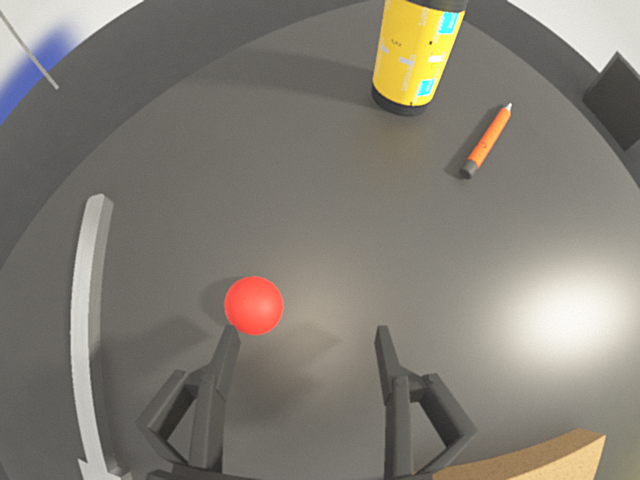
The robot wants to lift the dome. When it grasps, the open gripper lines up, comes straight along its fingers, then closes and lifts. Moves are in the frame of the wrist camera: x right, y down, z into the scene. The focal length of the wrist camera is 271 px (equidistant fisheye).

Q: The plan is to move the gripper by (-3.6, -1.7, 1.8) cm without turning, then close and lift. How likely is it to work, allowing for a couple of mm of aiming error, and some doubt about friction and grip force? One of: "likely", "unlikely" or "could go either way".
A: likely

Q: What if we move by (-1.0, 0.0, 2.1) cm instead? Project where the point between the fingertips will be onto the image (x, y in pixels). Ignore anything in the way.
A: (290, 324)
